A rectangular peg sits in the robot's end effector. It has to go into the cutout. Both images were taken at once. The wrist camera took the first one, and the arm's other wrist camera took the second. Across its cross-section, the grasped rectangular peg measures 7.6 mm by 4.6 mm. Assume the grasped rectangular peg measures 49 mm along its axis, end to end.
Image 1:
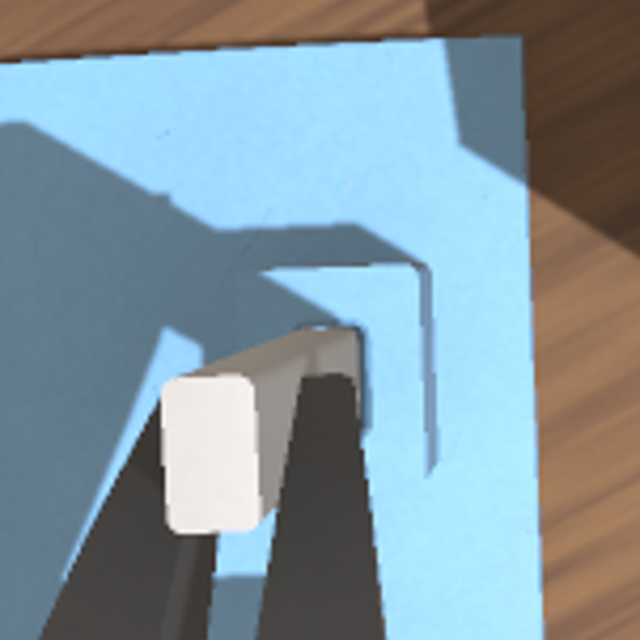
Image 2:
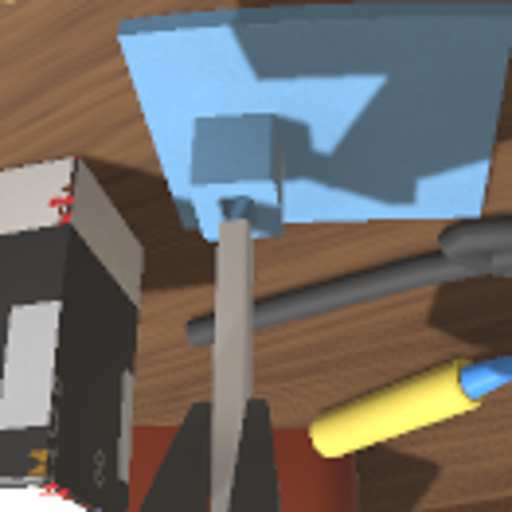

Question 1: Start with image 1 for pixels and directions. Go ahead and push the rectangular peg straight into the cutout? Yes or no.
Yes. It's lined up and straight, so guide it straight in.
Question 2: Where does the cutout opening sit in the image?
(331, 380)
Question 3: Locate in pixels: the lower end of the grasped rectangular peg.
(325, 383)
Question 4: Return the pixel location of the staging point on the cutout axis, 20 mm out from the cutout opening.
(295, 402)
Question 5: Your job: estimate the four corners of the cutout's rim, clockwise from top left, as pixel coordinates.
(295, 326), (362, 324), (367, 433), (300, 436)
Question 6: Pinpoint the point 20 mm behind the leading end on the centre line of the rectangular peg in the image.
(287, 406)
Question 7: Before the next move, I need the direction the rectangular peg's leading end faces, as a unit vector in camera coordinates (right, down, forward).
[-0.02, -0.15, 0.99]
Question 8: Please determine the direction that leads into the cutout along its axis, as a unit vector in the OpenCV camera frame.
[-0.02, -0.15, 0.99]
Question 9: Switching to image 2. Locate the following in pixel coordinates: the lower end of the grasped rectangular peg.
(236, 233)
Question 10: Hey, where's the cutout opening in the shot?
(237, 211)
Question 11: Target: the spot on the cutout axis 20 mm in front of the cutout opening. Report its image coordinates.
(233, 326)
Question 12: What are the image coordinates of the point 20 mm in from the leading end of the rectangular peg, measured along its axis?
(233, 350)
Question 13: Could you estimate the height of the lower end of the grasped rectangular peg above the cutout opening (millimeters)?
3.9
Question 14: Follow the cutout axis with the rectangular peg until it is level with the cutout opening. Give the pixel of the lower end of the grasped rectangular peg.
(237, 212)
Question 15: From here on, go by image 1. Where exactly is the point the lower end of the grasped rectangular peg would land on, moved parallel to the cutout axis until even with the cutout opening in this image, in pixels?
(331, 379)
